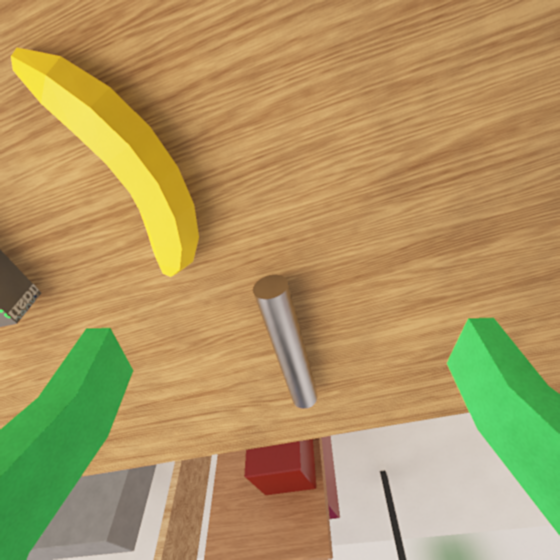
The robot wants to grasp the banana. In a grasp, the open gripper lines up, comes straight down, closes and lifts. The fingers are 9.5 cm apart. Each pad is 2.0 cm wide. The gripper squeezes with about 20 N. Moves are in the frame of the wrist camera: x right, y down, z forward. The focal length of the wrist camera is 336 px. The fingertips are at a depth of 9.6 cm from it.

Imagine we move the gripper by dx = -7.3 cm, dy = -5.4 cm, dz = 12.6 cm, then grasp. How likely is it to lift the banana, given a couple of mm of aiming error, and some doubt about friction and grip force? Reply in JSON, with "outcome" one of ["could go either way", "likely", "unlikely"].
{"outcome": "could go either way"}

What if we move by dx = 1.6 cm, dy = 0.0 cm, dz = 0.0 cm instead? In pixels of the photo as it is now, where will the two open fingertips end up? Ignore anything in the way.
[179, 350] and [513, 342]
